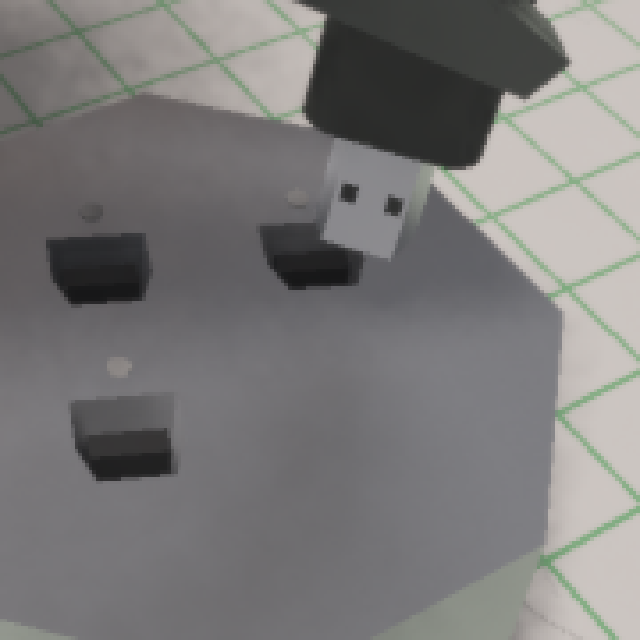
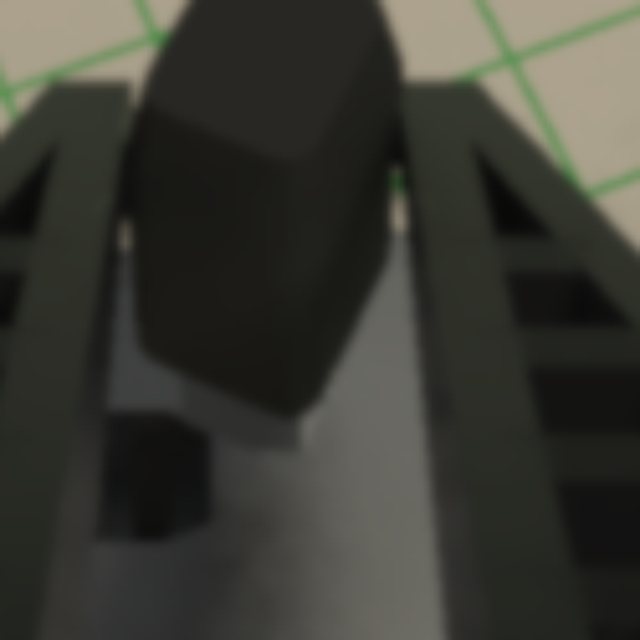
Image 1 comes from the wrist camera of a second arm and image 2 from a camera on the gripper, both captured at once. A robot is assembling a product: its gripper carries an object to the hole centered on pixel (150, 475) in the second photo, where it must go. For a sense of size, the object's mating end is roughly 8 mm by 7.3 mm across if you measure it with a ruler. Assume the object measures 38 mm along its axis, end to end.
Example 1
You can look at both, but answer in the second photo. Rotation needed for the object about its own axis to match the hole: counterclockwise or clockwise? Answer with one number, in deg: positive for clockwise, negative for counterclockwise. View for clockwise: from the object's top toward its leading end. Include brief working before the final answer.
Across its leading end, its midline runs from (211, 366) to (320, 414)
Matched to the hole, that would run from (205, 390) to (325, 390)
So it's rolled about 25° clockwise
Answer: -25
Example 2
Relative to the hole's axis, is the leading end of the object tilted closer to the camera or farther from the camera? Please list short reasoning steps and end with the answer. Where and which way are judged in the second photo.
Leading end at (265, 390)
30 mm back along its center line: (265, 127)
If it were straight, that would be at (265, 164)
The difference has a component of 38.1 px farther from the camera
At about 17.48 px/mm, that's 38.1 / 17.48 = 2.2 mm
Its top leans asin(2.2 / 30) = 4° that way, so its leading end points closer to the camera
Answer: closer
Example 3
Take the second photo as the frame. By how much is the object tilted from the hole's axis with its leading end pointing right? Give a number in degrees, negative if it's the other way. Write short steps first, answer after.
Leading end at (265, 390)
30 mm back along its center line: (265, 127)
If it were straight, that would be at (265, 164)
The difference has a component of 1.6 px right
At about 19.1 px/mm, that's 1.6 / 19.1 = 0.1 mm
Its top leans asin(0.1 / 30) = 0° that way
Answer: 0
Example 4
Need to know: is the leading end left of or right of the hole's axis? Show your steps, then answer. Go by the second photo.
Leading end at (265, 390), hole at (150, 475)
Gap along the axis ≈ 11.1 mm
Pushed straight in, it lands at (265, 458)
Its miss has a component of 115.9 px right
Scale that way ≈ 15.66 px/mm
Offset = 115.9 / 15.66 = 7.4 mm
Answer: right
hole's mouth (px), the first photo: (313, 254)
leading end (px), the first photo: (364, 222)
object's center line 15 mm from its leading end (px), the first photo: (407, 78)
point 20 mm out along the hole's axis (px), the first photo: (345, 79)
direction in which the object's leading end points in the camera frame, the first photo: [-0.14, 0.76, 0.64]
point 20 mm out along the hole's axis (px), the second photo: (138, 348)
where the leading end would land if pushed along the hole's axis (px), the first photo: (345, 315)
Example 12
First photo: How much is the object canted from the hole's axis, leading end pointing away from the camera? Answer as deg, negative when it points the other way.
-2
